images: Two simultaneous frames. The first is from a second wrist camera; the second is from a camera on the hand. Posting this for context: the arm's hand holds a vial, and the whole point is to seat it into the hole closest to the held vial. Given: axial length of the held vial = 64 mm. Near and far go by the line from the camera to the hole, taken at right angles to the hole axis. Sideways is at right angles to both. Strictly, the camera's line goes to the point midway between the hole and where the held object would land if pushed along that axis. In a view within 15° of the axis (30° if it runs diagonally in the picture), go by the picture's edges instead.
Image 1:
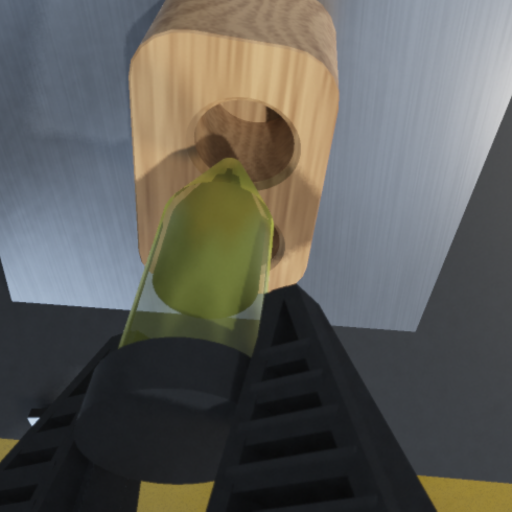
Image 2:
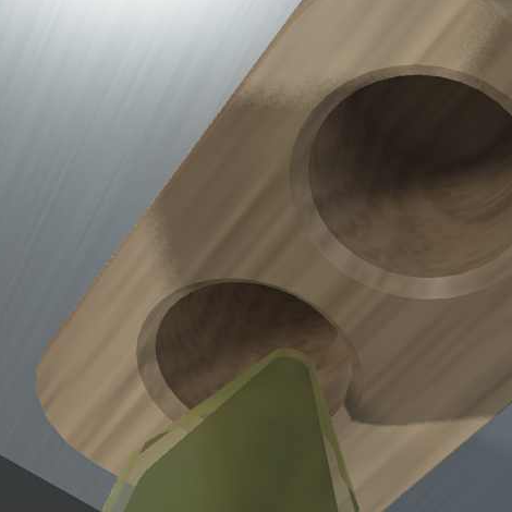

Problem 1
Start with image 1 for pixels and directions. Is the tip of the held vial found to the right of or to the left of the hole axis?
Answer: left
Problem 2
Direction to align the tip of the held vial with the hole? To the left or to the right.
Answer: right
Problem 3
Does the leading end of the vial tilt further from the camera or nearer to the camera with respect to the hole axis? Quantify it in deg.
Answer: 0 degrees
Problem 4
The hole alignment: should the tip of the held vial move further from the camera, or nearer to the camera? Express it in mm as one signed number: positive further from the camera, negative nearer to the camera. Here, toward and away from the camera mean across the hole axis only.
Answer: -5.1
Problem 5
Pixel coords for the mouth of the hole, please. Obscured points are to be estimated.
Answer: (244, 147)
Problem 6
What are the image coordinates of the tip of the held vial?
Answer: (230, 167)
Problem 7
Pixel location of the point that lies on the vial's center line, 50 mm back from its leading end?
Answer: (191, 356)
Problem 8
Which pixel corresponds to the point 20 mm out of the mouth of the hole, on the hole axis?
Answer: (233, 205)
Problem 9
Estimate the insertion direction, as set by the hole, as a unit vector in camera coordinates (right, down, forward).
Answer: [-0.08, -0.63, 0.77]
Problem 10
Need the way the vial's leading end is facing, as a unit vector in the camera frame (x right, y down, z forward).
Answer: [-0.08, -0.63, 0.77]
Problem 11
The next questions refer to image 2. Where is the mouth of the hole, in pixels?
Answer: (249, 373)
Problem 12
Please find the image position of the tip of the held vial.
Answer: (290, 368)
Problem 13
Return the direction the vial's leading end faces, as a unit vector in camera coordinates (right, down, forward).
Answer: [0.09, -0.48, 0.87]
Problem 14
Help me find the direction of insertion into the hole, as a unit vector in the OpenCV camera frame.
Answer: [0.09, -0.48, 0.87]
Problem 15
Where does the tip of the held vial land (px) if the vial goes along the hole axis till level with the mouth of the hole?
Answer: (293, 359)
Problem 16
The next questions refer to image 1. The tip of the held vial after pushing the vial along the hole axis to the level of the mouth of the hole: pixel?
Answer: (231, 163)
